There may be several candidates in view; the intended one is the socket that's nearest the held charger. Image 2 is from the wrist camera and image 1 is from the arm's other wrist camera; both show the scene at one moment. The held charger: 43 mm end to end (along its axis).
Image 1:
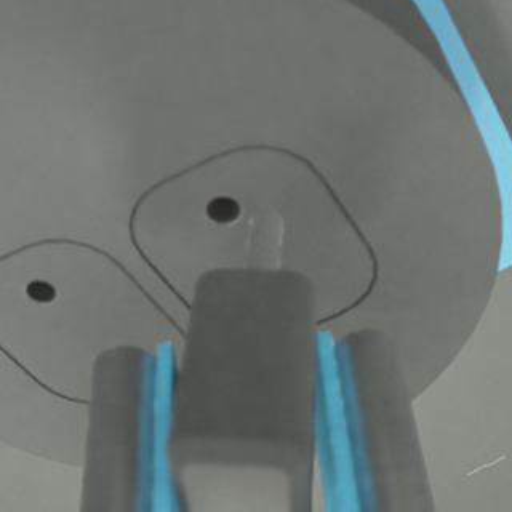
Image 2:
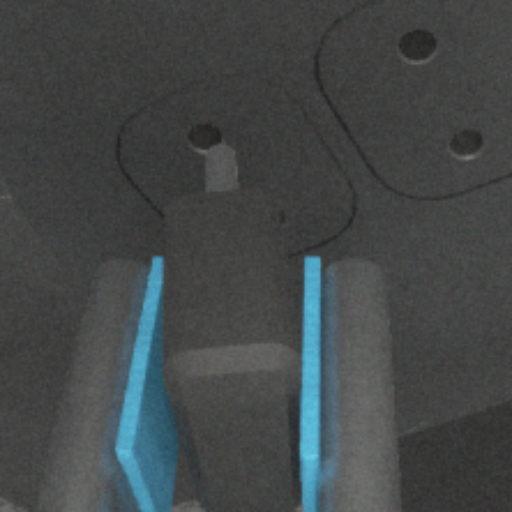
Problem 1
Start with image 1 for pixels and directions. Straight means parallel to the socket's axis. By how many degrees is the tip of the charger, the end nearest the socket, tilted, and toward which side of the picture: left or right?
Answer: 6° to the right
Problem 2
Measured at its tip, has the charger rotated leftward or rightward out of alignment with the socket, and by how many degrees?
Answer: Rightward, 6°
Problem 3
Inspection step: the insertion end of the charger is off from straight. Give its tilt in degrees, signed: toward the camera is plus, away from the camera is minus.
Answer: 2°
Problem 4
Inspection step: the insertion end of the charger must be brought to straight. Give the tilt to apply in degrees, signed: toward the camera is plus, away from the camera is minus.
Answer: -2°
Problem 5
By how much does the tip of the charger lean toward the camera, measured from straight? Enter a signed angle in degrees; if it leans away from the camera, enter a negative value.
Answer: 2°
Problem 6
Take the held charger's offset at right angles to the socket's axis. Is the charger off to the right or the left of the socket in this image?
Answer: The right
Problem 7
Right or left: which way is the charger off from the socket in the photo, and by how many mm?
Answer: Right, 1.8 mm
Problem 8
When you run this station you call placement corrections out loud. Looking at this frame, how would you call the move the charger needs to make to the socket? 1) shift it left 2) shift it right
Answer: 1
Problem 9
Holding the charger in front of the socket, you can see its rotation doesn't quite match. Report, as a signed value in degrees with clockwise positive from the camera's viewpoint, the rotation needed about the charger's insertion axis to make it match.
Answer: -27 degrees
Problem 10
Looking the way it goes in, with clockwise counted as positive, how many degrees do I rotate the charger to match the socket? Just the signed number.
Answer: -27
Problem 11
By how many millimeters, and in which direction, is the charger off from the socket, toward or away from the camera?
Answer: 1.0 mm toward the camera
